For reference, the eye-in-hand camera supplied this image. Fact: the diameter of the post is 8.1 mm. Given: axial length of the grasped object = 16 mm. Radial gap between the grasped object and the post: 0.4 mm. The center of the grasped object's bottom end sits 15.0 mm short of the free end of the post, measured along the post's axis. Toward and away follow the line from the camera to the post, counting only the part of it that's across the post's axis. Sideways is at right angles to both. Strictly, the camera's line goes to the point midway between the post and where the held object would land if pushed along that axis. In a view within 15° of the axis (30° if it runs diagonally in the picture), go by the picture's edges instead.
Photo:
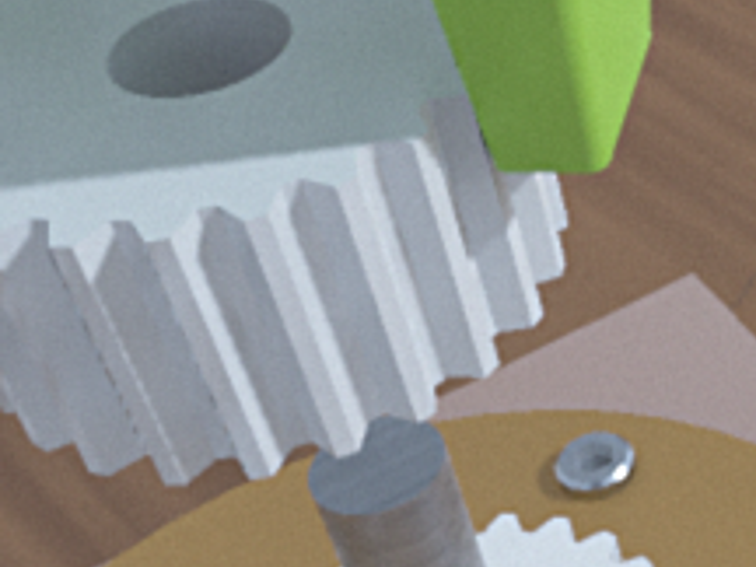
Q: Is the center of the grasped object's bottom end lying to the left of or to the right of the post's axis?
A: left
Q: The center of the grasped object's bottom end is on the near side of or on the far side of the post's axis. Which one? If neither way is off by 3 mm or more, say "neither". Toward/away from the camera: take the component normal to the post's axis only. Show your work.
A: Leading end at (288, 275), post at (377, 463)
Gap along the axis ≈ 15.0 mm
Pushed straight on, it lands at (356, 452)
Its miss has a component of 17.5 px to the far side
Scale that way ≈ 11.23 px/mm
Offset = 17.5 / 11.23 = 1.6 mm
Answer: neither
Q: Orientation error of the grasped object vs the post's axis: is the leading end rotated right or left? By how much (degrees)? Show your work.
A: Leading end at (288, 275)
10 mm back along its center line: (236, 139)
If it were straight, that would be at (236, 139)
The difference has a component of 0.0 px left
At about 20.35 px/mm, that's 0.0 / 20.35 = 0.0 mm
Its tail end leans asin(0.0 / 10) = 0° that way
Answer: 0°
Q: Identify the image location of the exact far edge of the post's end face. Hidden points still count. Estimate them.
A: (361, 421)
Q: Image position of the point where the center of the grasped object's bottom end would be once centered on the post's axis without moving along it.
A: (310, 286)
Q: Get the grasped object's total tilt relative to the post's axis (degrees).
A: 0
